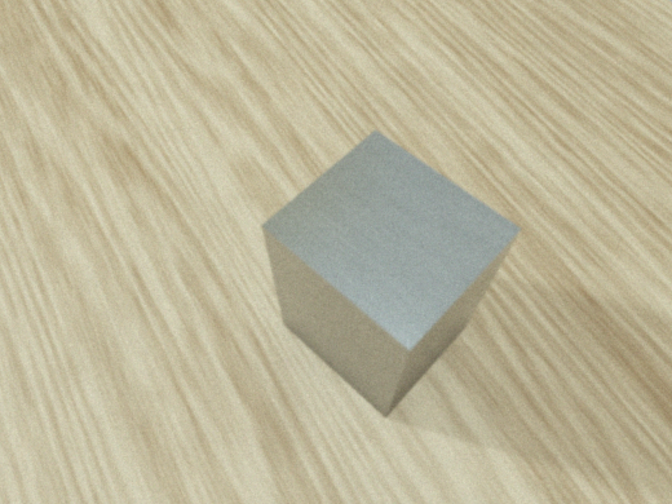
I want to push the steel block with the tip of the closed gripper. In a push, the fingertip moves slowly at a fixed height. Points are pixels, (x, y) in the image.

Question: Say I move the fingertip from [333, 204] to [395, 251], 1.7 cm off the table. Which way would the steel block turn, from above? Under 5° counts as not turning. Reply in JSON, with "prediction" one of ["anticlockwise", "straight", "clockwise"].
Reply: {"prediction": "clockwise"}
